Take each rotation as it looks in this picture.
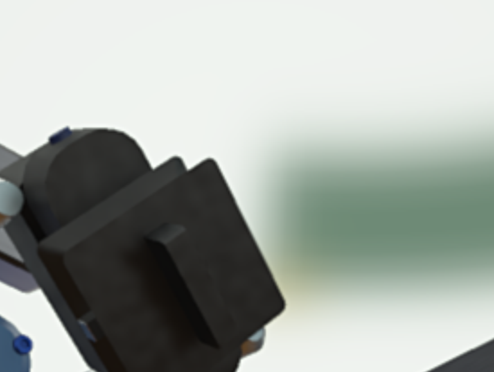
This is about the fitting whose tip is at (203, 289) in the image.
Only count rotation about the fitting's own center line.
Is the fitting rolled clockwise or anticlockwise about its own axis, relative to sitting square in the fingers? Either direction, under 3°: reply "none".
clockwise
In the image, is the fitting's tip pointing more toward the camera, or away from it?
toward
